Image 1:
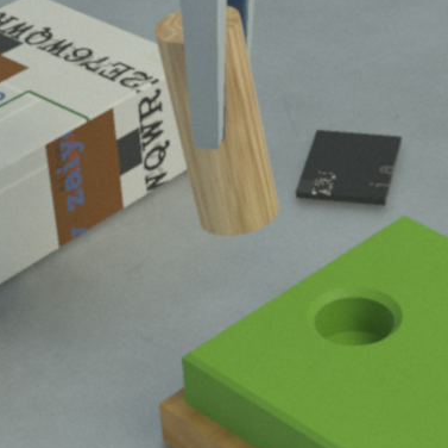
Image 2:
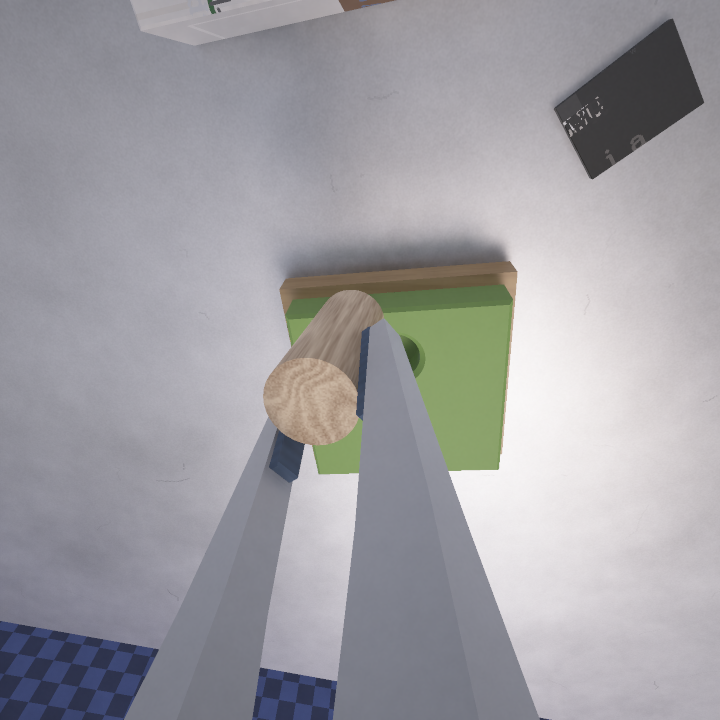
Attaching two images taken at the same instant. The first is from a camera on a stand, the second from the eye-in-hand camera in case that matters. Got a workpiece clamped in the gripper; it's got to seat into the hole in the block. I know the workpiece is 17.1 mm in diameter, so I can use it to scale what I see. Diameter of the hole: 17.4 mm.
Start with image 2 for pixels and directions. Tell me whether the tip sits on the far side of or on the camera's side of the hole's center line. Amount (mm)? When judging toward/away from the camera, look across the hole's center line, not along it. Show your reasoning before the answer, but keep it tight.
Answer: Image 2: tip at (352, 321), hole at (393, 359)
Image 1: tip at (238, 213), hole at (354, 315)
Let g be the gap along the axis, d the offset away from image 2's camera, and s the offset to the right in image 2
s ≈ -12.9 mm
In image 2 it looks -10.2 mm out along the axis: 0.51 g + 0.85 d + 0.08 s = -10.2
In image 1 it looks 21.5 mm out along the axis: 0.79 g - 0.48 d + 0.39 s = 21.5
Solving: g = 19.8 mm, d = -22.7 mm
Final answer: Camera's side, 22.7 mm
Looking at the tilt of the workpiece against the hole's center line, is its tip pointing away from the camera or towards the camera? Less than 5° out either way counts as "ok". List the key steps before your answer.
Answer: Tip at (352, 321)
30 mm back along its center line: (328, 368)
If it were straight, that would be at (340, 385)
The difference has a component of 15.1 px towards the camera
At about 4.1 px/mm, that's 15.1 / 4.1 = 3.7 mm
Its back end leans asin(3.7 / 30) = 7° that way, so its tip points away from the camera
Final answer: Away
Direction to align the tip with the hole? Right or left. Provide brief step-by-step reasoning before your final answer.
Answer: Tip at (352, 321), hole at (393, 359)
Gap along the axis ≈ 19.9 mm
Pushed straight in, it lands at (357, 292)
Its miss has a component of 40.9 px left
Scale that way ≈ 3.16 px/mm
Offset = 40.9 / 3.16 = 12.9 mm
Final answer: Right
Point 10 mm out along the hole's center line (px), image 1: (354, 277)
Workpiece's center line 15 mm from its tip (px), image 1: (225, 152)
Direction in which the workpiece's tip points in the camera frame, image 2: [0.14, -0.40, 0.91]
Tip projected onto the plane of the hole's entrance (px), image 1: (242, 289)
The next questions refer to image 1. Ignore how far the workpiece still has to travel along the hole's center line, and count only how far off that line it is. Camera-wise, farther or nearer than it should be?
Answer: Farther
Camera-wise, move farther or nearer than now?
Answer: Nearer
